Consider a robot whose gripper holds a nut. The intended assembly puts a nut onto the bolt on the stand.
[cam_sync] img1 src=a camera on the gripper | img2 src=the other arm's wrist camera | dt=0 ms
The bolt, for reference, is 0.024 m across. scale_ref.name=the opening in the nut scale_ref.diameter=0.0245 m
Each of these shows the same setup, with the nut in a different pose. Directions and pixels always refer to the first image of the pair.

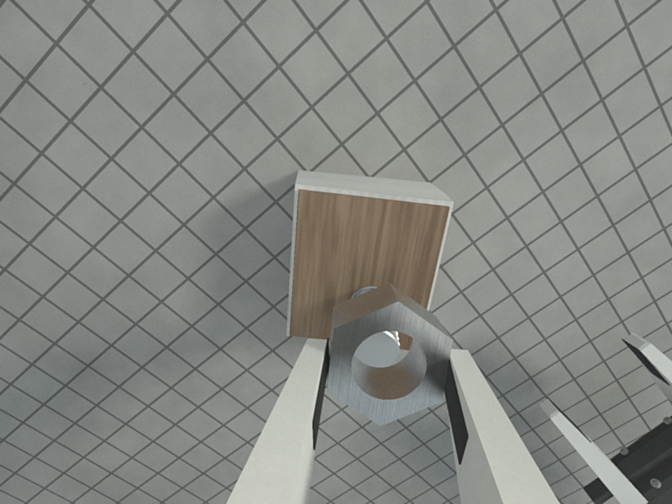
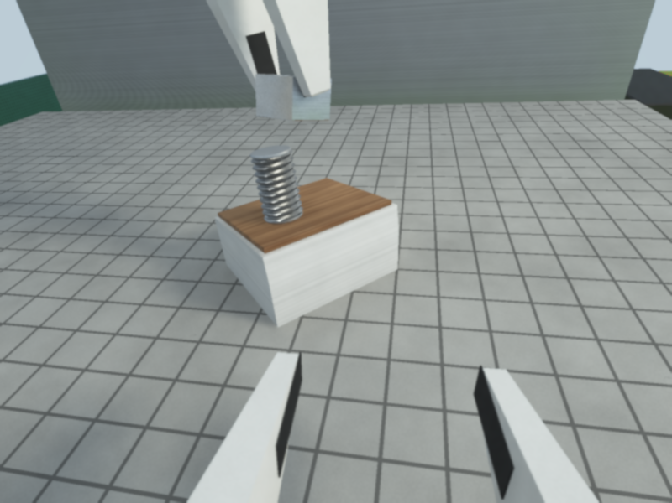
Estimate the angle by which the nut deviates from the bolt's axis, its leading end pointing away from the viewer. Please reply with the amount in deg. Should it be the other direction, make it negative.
10.0
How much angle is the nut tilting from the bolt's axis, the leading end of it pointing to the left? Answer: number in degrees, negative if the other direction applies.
4.9
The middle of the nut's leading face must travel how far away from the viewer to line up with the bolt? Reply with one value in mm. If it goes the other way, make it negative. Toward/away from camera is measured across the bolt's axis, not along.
17.5
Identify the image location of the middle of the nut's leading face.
x=381, y=338
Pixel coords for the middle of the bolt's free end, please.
x=373, y=351
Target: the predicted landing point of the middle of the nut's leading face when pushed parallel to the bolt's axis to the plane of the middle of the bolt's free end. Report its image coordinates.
x=379, y=316

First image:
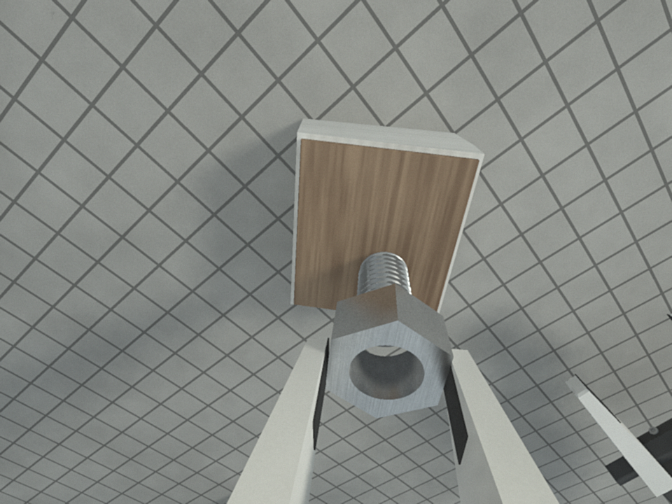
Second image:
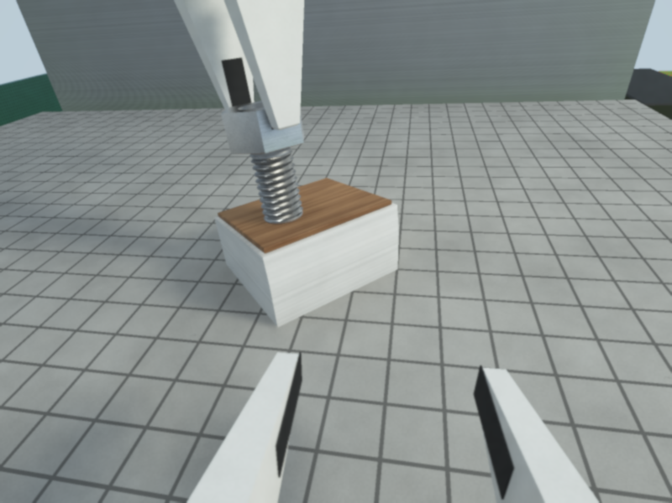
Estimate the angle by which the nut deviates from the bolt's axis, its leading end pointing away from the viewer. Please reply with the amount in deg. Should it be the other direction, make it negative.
0.0
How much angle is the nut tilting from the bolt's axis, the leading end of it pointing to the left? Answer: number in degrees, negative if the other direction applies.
0.0
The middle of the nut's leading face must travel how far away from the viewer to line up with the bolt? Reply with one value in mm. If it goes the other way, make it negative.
0.0
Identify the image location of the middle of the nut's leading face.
x=385, y=331
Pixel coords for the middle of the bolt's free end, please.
x=384, y=325
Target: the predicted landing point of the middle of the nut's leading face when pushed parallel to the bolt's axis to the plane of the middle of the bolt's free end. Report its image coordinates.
x=384, y=325

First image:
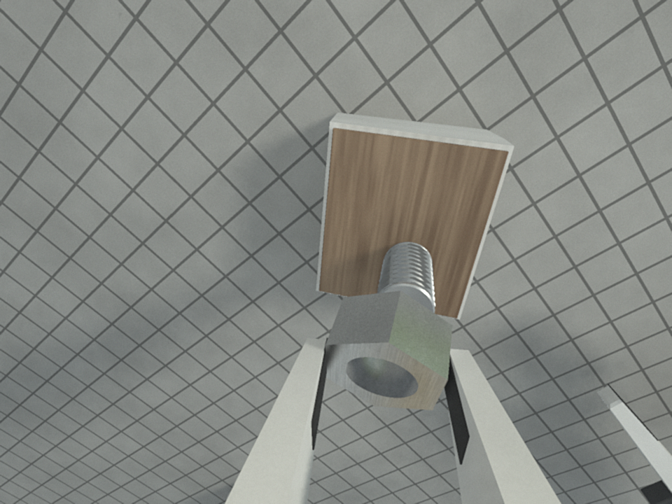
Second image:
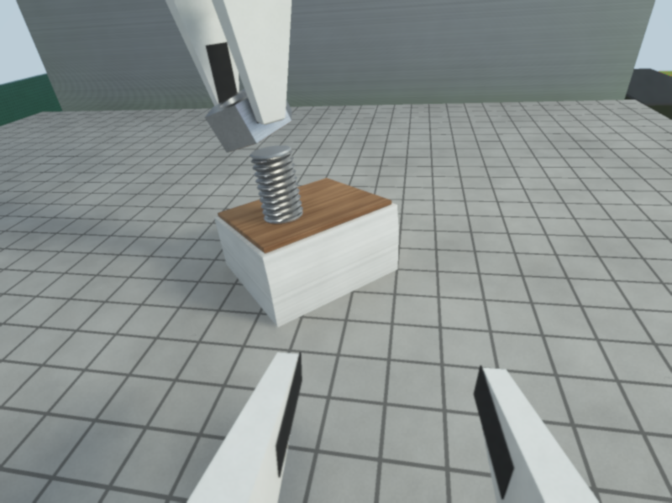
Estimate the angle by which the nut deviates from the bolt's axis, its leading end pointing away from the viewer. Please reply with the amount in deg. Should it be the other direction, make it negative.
-16.8
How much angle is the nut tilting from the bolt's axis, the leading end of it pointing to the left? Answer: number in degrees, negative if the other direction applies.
-6.0
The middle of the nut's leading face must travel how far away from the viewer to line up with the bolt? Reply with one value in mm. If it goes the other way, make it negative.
-1.6
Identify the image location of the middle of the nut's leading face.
x=392, y=328
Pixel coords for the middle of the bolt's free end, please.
x=404, y=309
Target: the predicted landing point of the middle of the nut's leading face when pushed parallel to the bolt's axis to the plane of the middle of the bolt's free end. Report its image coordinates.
x=394, y=311
